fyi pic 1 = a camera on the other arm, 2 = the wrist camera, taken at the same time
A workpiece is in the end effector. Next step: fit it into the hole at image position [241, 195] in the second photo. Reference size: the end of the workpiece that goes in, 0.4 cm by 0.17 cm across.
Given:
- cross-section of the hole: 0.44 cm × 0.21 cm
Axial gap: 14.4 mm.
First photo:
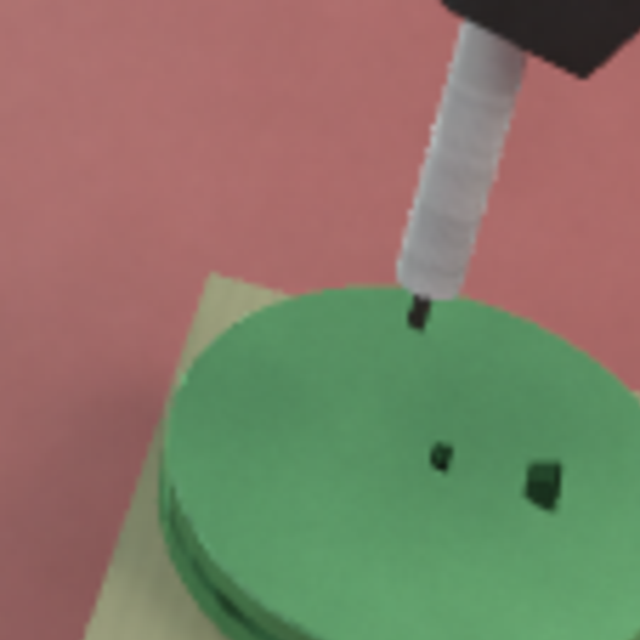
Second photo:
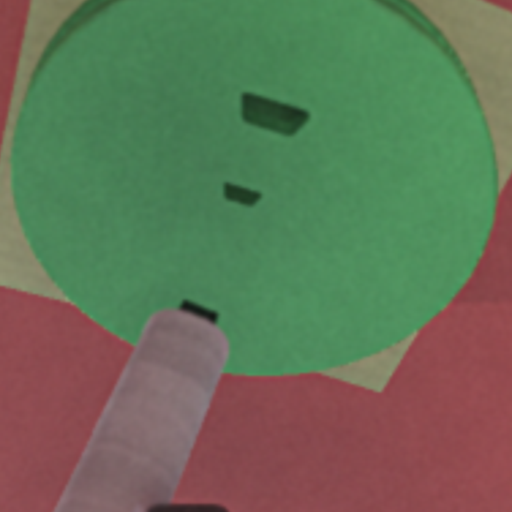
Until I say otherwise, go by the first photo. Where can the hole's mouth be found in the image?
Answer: (441, 456)

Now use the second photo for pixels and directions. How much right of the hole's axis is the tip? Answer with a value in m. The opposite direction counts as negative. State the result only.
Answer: -0.0039

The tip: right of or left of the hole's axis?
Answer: Left

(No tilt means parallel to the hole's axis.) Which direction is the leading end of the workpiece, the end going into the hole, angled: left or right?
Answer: right

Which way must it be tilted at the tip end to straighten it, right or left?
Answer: left

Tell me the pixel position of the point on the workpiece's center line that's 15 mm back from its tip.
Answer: (159, 402)

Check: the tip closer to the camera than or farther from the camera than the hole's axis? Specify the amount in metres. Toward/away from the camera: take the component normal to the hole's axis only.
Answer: 0.0051 m farther

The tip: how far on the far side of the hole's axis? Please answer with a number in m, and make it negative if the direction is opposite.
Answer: 0.0051

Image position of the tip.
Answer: (199, 311)

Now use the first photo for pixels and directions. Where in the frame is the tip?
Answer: (416, 321)

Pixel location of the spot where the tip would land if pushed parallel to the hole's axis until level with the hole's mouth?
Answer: (387, 425)

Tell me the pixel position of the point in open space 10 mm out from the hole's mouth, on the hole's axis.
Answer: (463, 386)

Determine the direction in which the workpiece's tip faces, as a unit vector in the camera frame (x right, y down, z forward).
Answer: [-0.31, 0.76, 0.57]

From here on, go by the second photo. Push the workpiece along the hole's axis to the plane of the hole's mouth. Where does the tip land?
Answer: (204, 231)

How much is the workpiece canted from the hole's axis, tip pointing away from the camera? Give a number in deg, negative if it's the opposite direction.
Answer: 4

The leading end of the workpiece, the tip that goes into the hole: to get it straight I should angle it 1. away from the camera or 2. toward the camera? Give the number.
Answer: 2

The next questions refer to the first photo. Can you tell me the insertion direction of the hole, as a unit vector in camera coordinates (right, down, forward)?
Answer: [-0.29, 0.62, 0.73]

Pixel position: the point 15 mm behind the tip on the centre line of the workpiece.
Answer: (455, 182)
